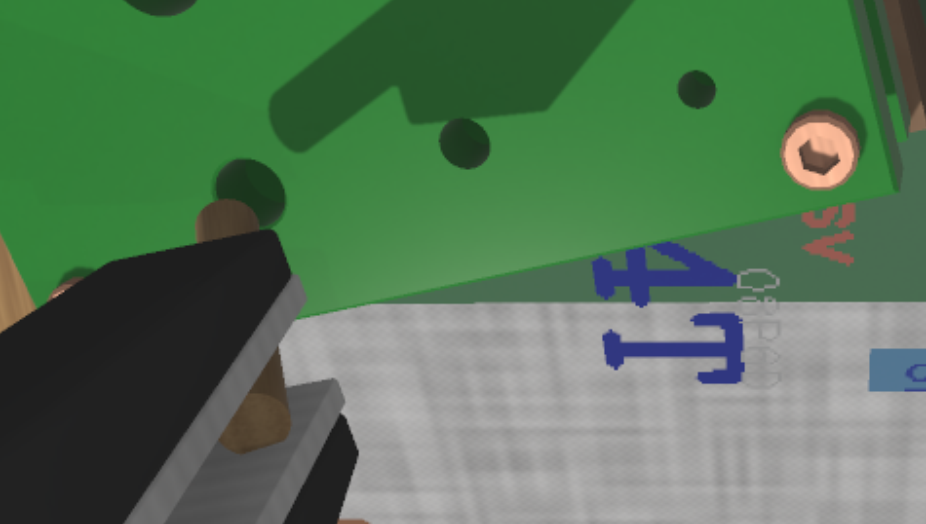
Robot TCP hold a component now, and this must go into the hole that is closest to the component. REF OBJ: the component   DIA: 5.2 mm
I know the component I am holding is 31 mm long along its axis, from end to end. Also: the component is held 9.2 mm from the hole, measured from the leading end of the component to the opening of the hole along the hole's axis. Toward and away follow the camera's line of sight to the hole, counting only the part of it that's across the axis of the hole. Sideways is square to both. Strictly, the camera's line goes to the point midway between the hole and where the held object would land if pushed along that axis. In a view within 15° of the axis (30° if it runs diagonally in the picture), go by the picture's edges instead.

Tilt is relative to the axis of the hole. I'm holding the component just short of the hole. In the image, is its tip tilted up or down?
Up
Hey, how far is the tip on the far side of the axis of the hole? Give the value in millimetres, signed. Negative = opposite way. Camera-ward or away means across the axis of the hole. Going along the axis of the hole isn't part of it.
-1.9
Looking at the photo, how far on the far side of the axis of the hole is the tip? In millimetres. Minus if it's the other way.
-1.9
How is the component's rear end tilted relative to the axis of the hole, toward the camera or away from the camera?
toward
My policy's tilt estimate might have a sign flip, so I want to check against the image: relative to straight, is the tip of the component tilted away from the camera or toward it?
The tip is tilted away from the camera.
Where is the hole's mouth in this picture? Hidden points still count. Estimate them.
(249, 194)
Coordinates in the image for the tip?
(227, 226)
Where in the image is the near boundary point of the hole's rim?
(273, 173)
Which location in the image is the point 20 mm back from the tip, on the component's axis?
(242, 344)
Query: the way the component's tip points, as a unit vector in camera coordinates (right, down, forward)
[-0.30, -0.52, 0.80]
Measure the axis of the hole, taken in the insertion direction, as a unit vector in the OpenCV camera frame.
[0.14, -0.44, 0.88]
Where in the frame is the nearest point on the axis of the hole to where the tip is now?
(205, 230)
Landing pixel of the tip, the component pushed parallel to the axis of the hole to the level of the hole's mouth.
(269, 190)
